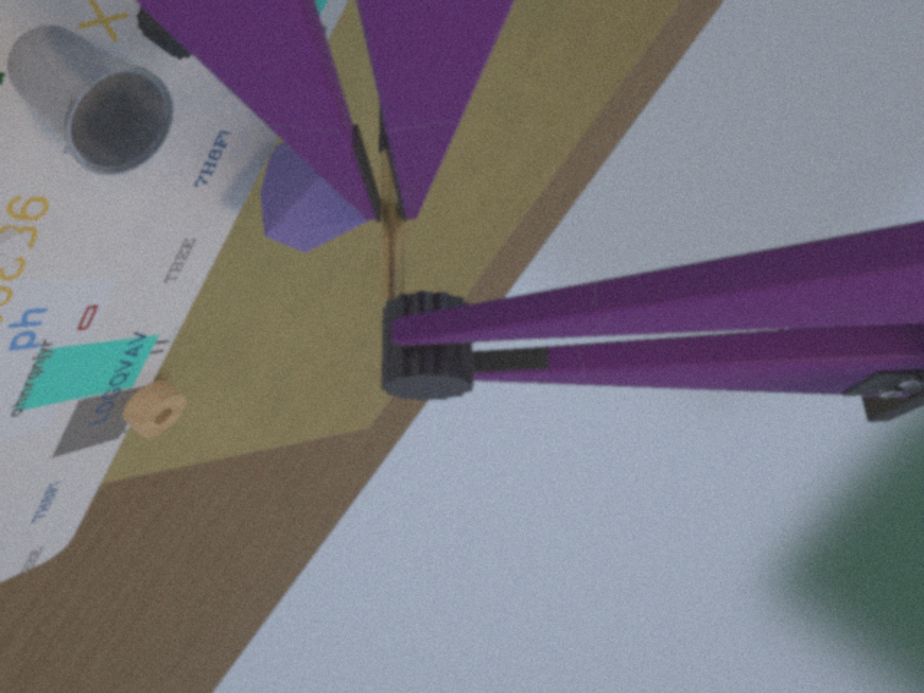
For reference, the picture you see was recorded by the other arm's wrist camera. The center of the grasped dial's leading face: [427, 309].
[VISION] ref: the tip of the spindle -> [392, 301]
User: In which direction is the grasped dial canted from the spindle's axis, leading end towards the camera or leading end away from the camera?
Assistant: away
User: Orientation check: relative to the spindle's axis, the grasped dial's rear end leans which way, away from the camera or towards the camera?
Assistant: towards
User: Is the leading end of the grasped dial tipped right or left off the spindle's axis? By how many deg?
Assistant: 0°
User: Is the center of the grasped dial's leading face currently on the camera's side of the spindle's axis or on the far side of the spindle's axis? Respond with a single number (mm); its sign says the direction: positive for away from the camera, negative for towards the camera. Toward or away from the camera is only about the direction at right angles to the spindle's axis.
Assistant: -1
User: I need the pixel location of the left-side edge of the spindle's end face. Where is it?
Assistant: [380, 301]
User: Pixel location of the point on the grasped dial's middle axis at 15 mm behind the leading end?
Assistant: [427, 380]
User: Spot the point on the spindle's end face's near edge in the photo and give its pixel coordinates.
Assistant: [392, 298]
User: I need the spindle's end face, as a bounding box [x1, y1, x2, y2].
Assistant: [380, 298, 405, 304]
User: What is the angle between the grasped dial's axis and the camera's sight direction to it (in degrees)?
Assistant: 67°
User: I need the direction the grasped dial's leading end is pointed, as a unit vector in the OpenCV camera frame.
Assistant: [-0.02, -0.94, 0.35]
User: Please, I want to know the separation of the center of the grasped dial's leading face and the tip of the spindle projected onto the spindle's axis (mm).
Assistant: 2 mm
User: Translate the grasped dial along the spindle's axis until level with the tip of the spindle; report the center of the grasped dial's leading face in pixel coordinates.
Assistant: [427, 300]
